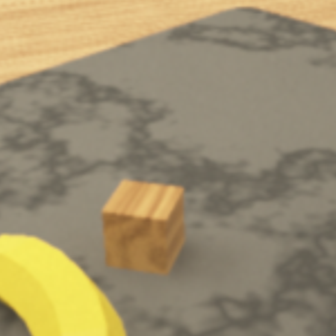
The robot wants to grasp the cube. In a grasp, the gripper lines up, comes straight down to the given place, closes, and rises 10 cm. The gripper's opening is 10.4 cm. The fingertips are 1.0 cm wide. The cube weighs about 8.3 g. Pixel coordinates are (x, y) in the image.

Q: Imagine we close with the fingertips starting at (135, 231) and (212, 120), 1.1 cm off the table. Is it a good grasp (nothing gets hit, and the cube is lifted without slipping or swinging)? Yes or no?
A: No
